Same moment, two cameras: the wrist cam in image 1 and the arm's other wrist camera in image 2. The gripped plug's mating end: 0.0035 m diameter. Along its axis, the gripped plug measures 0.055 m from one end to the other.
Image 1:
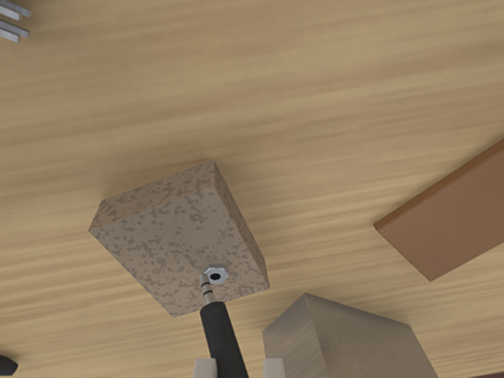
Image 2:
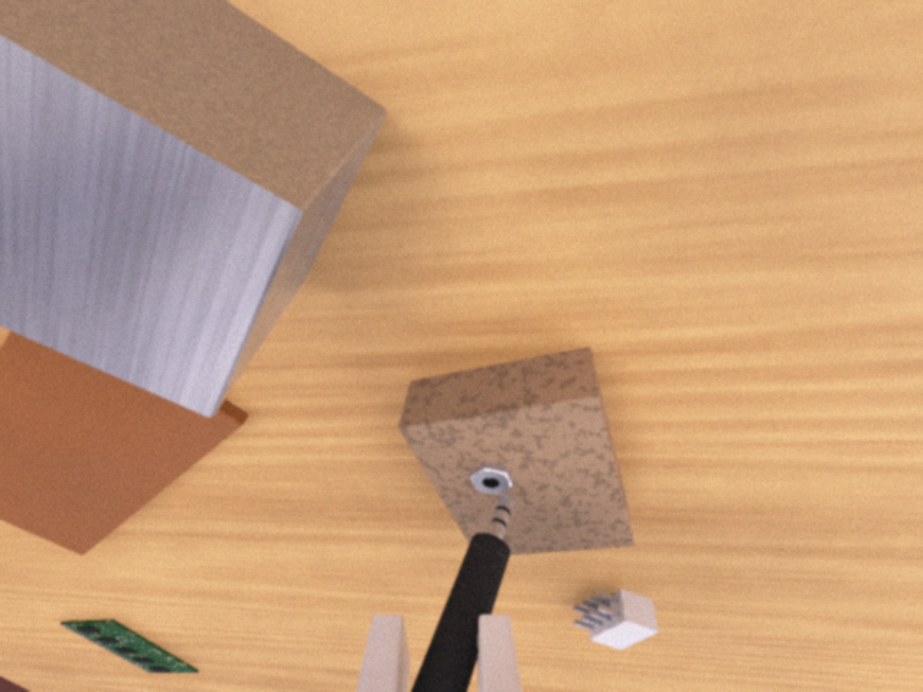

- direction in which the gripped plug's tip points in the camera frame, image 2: [0.35, -0.53, 0.77]
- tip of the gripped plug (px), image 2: (508, 497)
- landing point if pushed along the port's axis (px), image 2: (508, 492)
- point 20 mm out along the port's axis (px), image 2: (484, 564)
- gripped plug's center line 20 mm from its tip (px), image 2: (482, 571)
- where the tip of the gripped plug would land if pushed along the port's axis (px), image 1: (203, 272)
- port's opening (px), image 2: (490, 482)
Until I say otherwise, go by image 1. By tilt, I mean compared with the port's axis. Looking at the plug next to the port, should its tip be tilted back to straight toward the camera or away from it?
Its tip should be tilted back away from the camera.
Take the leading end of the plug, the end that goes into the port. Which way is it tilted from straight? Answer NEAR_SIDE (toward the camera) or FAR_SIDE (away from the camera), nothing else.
NEAR_SIDE
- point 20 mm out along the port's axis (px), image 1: (216, 326)
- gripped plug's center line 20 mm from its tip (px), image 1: (217, 325)
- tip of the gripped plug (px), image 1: (202, 275)
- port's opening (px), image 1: (215, 276)
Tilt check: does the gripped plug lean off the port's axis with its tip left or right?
left
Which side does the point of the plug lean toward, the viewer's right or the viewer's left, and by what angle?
The viewer's left, 15°
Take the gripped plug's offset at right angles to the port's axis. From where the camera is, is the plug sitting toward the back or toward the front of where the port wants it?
front
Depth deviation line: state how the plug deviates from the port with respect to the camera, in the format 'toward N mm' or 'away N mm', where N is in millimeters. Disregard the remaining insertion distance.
toward 3 mm
